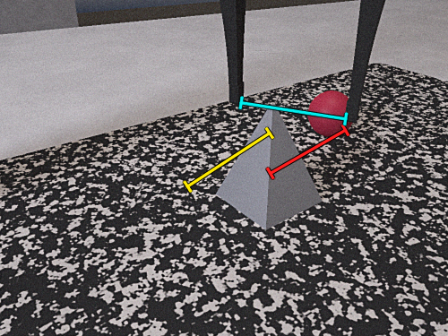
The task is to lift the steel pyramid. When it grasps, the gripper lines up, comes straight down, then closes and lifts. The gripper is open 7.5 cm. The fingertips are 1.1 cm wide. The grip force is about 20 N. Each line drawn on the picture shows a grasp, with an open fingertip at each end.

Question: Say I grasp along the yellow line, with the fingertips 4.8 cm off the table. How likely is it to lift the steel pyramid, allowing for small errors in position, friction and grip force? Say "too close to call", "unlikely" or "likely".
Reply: unlikely
